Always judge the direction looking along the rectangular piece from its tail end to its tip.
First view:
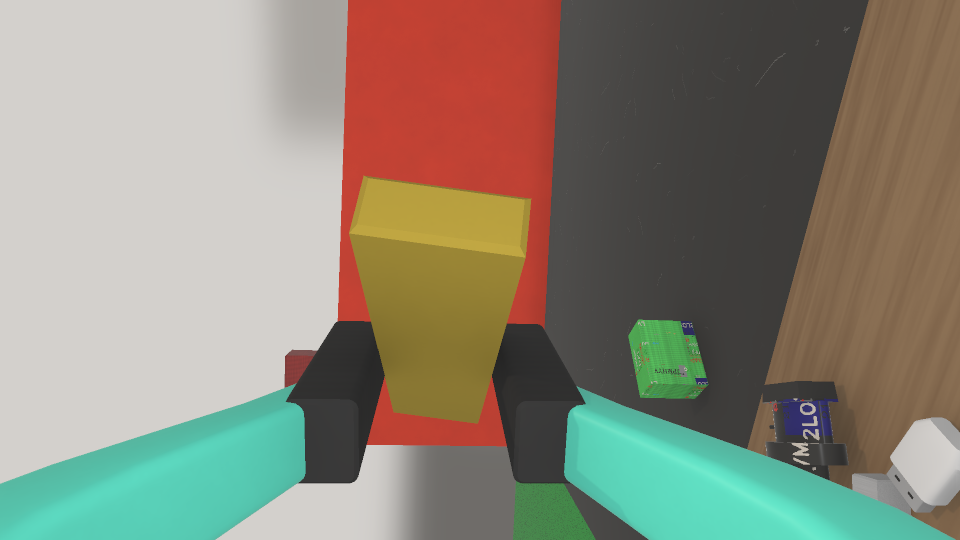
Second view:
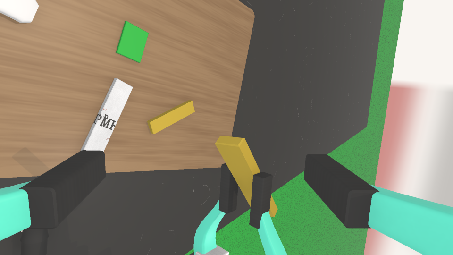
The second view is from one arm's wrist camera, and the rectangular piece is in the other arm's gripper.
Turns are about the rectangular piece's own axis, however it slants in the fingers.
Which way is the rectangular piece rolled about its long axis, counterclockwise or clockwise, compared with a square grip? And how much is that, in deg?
Clockwise, 7 degrees

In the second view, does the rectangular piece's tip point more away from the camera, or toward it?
Toward
